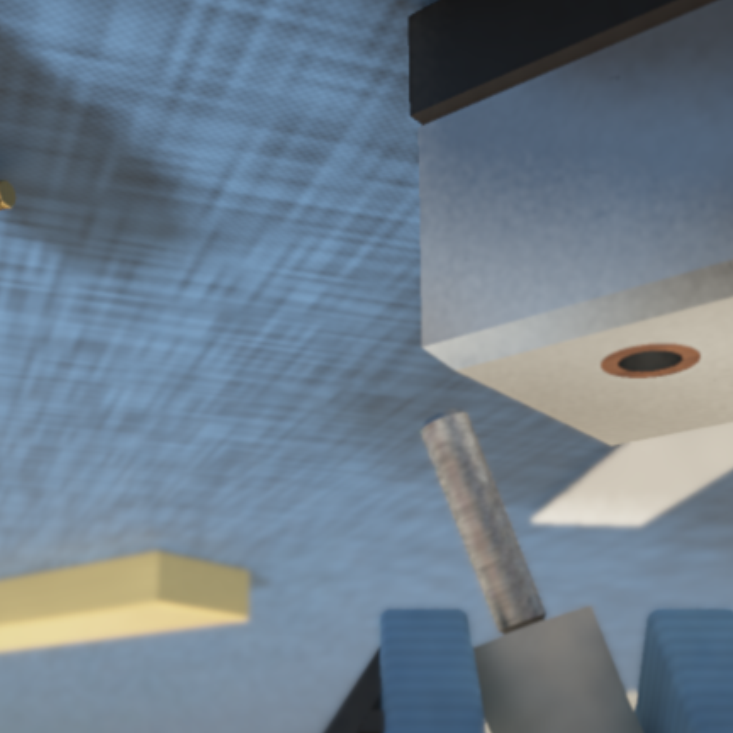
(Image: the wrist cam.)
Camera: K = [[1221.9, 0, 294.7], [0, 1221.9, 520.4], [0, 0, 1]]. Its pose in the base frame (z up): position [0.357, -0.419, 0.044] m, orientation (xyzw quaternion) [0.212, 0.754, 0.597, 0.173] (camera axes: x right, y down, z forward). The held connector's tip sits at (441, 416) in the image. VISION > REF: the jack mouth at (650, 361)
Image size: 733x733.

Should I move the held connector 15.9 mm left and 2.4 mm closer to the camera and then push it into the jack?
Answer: Not yet. That move goes the wrong way. Swing the held connector's tail end 19 degrees left and 6 degrees closer to the camera, pivoting on its tip. Move the held connector 15.9 mm right and 2.4 mm closer to the camera. Then slide it straight in.
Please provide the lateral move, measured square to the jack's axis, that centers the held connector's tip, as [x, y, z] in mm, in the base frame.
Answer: [-15.8, 3.2, 0.0]
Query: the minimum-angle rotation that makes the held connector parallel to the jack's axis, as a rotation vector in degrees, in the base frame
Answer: [12, 16, 0]
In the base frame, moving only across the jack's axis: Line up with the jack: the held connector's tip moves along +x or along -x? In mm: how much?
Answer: 15.8 mm -x
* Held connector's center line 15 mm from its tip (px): (510, 593)
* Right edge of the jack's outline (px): (682, 359)
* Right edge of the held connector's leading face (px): (457, 409)
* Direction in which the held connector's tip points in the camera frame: [-0.33, -0.92, 0.19]
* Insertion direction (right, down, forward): [0.01, -0.97, 0.23]
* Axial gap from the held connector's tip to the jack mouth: 2.6 mm
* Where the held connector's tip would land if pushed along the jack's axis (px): (440, 384)
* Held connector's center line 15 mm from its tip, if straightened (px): (445, 603)
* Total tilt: 20 degrees
